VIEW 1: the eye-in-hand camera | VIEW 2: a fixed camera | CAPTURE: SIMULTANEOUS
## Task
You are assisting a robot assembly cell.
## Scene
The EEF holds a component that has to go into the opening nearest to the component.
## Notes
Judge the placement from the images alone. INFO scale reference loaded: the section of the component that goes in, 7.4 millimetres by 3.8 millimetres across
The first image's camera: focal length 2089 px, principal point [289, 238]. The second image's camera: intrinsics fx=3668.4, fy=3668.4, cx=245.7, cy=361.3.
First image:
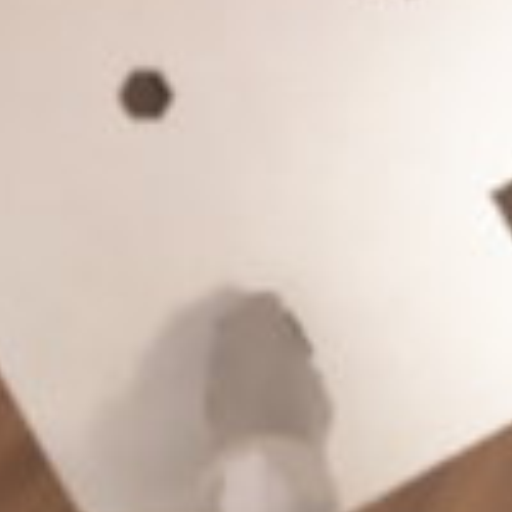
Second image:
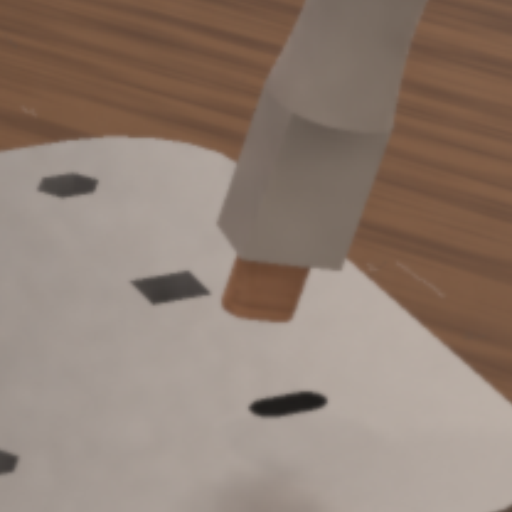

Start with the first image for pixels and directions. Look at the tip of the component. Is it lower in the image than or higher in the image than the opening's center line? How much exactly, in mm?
Higher, 3 mm
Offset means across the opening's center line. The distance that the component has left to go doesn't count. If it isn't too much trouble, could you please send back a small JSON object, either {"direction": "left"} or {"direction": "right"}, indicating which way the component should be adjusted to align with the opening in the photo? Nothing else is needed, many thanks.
{"direction": "right"}
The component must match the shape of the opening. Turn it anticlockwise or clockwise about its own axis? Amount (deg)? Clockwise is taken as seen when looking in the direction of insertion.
Anticlockwise, 2 degrees
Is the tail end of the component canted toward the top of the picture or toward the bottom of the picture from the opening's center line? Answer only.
Down
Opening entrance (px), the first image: [285, 341]
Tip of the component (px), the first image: [267, 321]
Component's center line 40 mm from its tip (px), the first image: [268, 494]
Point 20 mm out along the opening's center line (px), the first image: [284, 355]
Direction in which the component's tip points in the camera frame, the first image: [-0.01, -0.33, 0.94]
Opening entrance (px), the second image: [288, 404]
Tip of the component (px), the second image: [256, 311]
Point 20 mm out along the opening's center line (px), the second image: [287, 210]
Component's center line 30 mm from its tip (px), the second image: [357, 25]
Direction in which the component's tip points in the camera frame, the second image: [-0.30, 0.85, 0.42]
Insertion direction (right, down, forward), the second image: [0.01, 0.90, 0.43]
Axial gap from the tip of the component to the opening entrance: 10 mm
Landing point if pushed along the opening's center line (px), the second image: [257, 411]
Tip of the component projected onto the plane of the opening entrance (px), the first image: [269, 315]
